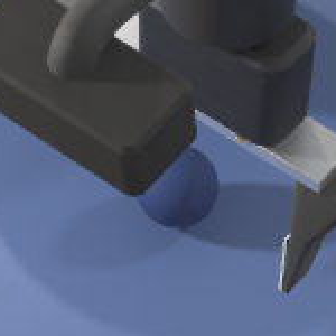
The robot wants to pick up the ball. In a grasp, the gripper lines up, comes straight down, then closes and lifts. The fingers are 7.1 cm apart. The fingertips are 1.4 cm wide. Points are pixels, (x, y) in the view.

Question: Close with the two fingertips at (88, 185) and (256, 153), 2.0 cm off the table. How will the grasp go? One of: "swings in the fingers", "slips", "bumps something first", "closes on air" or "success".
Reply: success
